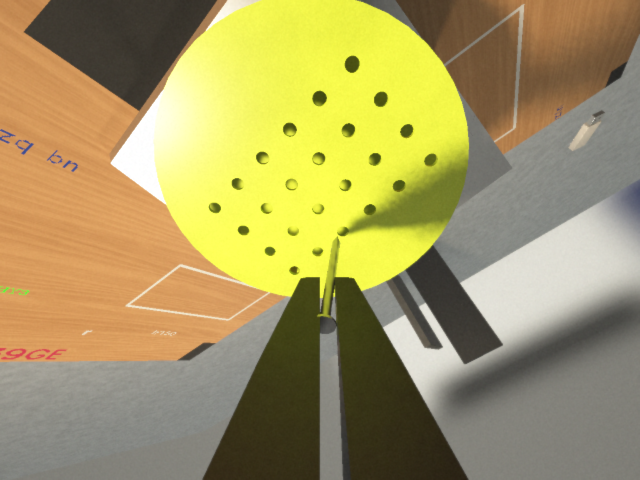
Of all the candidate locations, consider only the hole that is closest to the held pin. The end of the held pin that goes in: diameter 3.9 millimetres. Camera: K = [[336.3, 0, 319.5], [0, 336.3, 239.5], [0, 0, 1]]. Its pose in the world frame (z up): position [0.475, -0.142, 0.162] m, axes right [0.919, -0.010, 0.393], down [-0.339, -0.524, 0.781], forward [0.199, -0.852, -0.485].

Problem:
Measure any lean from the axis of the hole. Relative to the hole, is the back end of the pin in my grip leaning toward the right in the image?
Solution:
No
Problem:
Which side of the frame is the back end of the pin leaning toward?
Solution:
Left
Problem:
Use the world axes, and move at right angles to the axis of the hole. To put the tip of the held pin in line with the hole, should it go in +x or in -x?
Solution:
+x
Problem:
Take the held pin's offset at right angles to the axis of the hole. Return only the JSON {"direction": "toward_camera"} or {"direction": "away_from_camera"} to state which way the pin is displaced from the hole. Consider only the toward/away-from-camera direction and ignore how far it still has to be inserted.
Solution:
{"direction": "away_from_camera"}
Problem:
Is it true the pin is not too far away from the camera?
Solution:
No
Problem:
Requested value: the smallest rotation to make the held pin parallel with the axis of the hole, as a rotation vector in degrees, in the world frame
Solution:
[1, 6, -3]
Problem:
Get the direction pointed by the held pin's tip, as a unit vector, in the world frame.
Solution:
[0.46, -0.44, -0.77]
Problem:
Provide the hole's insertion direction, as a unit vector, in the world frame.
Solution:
[0.35, -0.44, -0.83]
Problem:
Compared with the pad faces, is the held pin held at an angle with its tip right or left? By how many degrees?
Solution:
Right, 7°
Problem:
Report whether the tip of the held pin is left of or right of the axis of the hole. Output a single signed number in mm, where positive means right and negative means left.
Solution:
-3
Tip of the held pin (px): (337, 236)
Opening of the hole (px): (342, 231)
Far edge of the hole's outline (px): (343, 236)
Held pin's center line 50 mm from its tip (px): (326, 307)
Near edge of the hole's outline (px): (342, 226)
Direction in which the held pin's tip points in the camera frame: [0.12, -0.53, 0.84]
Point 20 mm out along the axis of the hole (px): (345, 254)
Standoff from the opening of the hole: 2 mm
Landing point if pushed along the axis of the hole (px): (337, 234)
